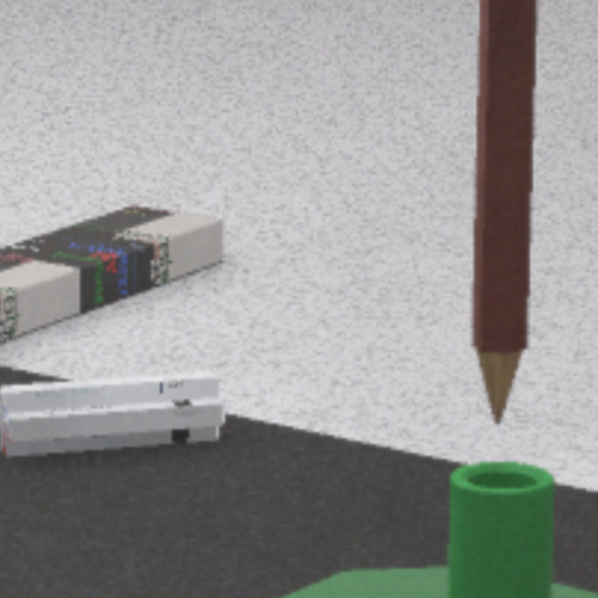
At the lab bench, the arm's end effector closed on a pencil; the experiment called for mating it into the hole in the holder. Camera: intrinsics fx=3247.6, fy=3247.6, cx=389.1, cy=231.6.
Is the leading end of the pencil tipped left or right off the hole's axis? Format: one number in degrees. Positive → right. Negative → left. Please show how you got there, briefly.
Leading end at (497, 423)
50 mm back along its center line: (504, 162)
If it were straight, that would be at (503, 162)
The difference has a component of 0.9 px right
At about 5.45 px/mm, that's 0.9 / 5.45 = 0.2 mm
Its rear end leans asin(0.2 / 50) = 0° that way
Answer: 0
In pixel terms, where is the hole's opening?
(502, 476)
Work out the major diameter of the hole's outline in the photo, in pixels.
71 px
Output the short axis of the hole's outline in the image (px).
21 px
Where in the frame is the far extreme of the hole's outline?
(502, 465)
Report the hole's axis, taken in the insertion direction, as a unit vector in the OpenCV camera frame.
[-0.01, 0.97, 0.23]
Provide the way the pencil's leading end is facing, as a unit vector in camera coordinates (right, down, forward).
[-0.02, 0.97, 0.23]
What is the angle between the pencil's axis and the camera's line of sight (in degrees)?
73 degrees
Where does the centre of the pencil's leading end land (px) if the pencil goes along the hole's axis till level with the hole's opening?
(496, 475)
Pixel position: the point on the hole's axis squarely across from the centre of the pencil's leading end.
(503, 423)
